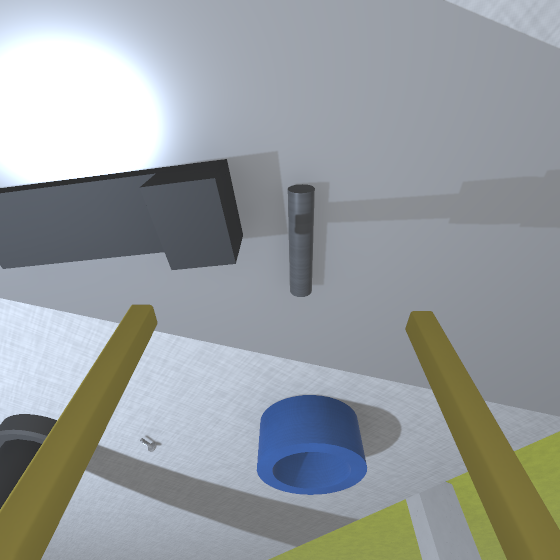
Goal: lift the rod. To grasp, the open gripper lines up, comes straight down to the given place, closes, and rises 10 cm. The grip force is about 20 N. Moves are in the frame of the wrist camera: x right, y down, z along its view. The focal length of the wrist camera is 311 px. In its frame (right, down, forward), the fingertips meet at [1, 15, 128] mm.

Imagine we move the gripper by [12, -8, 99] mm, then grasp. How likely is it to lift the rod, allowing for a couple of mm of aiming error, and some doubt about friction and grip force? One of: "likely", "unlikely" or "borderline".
likely
